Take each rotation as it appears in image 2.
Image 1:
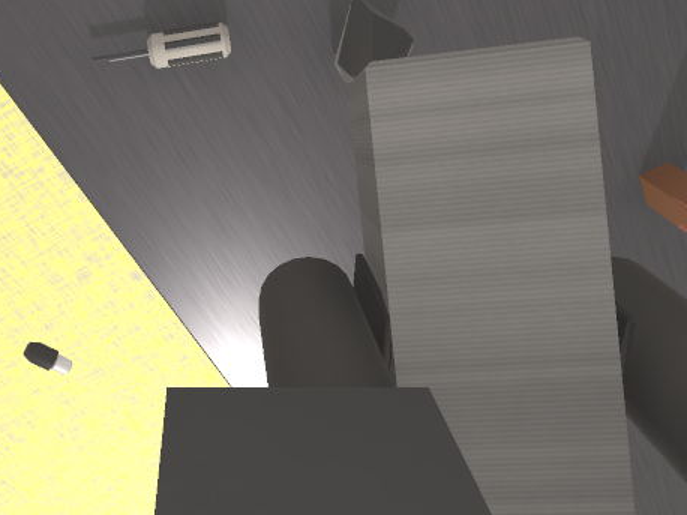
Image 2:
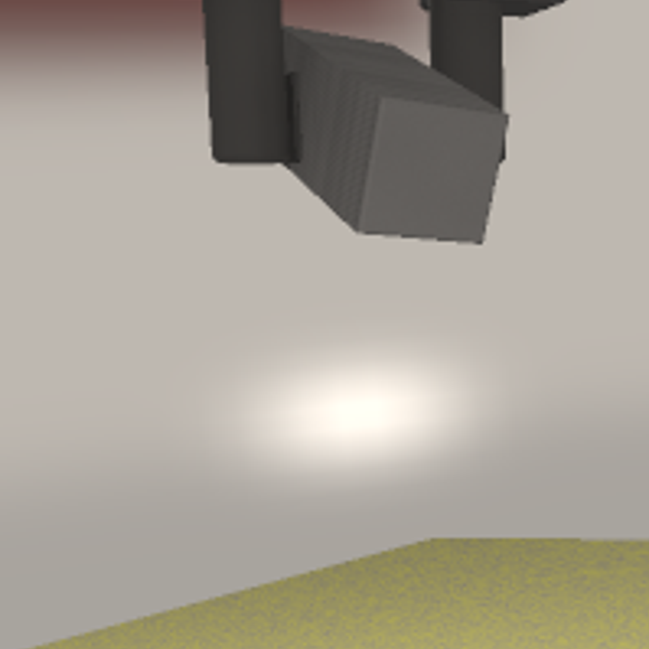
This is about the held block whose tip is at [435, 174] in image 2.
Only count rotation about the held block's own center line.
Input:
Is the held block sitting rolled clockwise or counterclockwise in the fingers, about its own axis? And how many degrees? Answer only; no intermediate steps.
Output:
8° clockwise
